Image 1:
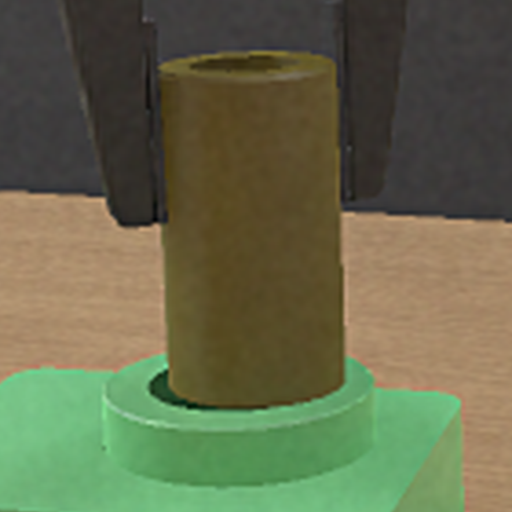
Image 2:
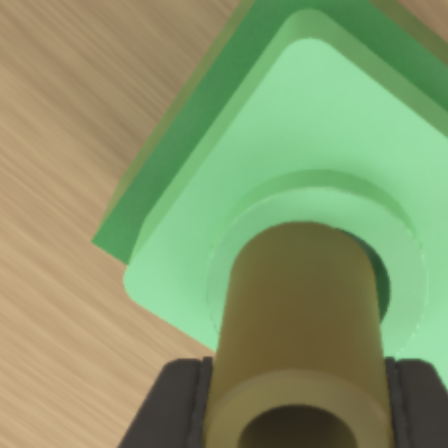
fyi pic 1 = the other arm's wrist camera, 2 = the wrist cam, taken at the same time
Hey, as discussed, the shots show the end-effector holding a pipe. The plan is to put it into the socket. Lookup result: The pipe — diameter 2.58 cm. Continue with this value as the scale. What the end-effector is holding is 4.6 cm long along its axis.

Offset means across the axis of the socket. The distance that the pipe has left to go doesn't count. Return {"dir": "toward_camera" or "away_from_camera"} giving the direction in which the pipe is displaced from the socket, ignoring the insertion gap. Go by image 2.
{"dir": "toward_camera"}
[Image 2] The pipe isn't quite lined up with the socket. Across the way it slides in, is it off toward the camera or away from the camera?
toward
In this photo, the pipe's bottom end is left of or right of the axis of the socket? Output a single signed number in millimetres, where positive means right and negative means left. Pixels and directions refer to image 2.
-3
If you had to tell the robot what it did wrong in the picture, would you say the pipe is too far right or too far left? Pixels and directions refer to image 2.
I'd say it's too far left.
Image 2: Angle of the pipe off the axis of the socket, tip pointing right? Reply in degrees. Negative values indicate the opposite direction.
0.6
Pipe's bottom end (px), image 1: x=257, y=379
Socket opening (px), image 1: x=237, y=382
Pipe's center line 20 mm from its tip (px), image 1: x=252, y=245
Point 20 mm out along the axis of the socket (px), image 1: x=230, y=248
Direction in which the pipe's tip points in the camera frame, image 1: [0.05, 0.98, 0.17]
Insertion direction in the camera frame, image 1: [0.06, 0.98, 0.18]
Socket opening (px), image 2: x=316, y=294
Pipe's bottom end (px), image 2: x=301, y=288
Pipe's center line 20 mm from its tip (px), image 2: x=300, y=348
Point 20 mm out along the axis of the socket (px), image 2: x=318, y=354
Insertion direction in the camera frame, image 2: [0.00, -0.55, 0.84]
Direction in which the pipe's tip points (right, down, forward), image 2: [0.01, -0.55, 0.84]
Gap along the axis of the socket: 0 mm
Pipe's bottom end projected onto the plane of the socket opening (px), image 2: x=301, y=287
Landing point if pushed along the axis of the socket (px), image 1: x=257, y=381
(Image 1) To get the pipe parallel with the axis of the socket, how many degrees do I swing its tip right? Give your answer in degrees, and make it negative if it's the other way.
0.5
